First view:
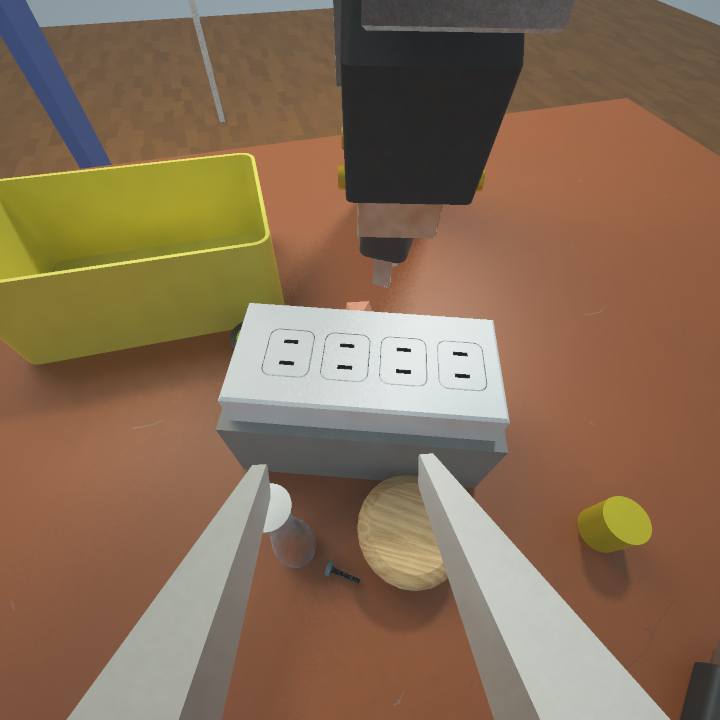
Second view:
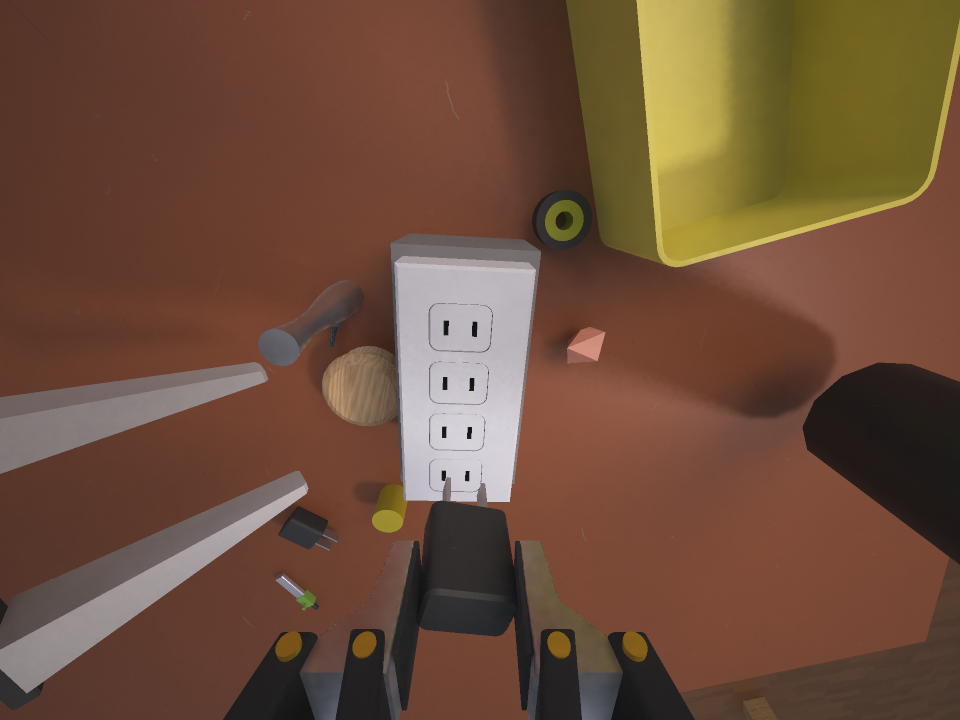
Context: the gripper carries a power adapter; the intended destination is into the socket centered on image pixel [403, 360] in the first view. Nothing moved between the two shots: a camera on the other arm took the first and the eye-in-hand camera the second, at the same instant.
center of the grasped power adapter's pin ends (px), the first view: (385, 274)
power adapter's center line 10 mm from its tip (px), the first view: (387, 252)
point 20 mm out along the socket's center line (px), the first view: (408, 334)
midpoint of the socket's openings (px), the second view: (456, 432)
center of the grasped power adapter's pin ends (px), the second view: (464, 486)
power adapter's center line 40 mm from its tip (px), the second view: (467, 599)
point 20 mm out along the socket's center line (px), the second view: (455, 458)
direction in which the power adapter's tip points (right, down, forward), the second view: [-0.07, -0.41, 0.91]
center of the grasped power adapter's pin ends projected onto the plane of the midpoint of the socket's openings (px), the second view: (465, 411)
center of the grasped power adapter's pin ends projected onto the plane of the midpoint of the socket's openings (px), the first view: (377, 352)

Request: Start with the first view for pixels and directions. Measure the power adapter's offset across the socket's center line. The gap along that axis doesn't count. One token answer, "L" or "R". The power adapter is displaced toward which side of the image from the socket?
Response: L

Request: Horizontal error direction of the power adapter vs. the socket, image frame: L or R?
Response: L

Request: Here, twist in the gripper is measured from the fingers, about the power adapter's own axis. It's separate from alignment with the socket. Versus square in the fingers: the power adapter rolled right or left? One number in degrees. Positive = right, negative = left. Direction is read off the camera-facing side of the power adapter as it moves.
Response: -16

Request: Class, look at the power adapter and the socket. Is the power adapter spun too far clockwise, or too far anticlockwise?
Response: clockwise

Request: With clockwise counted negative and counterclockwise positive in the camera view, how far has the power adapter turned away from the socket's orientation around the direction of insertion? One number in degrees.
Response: -13°

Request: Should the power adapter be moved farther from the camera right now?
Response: No

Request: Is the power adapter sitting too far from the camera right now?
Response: Yes

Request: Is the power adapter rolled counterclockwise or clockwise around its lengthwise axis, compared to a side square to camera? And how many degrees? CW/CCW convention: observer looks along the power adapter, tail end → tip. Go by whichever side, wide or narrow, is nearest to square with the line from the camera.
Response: clockwise, 10°
